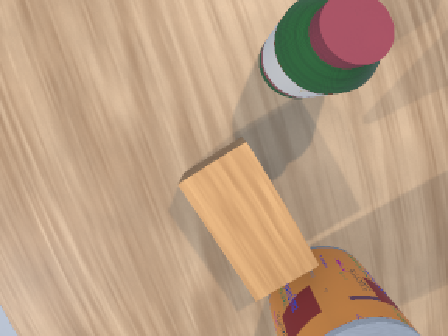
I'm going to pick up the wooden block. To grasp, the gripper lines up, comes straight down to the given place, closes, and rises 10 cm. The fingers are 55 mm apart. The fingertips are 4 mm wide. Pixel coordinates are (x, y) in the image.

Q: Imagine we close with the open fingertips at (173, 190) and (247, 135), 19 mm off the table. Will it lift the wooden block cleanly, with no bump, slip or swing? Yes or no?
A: Yes
